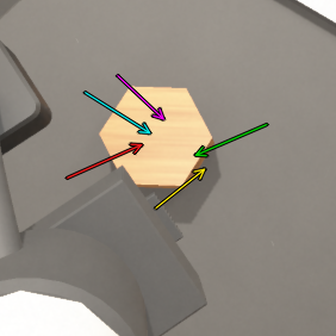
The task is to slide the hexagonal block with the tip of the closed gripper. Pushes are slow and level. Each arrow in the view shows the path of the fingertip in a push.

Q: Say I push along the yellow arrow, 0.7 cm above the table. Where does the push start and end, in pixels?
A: From (155, 208) to (204, 169)

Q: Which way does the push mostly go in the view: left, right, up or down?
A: right

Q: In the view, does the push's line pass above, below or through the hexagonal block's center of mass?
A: Below it

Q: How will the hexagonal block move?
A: It slides, and turns counterclockwise by about 20° (seen from above).
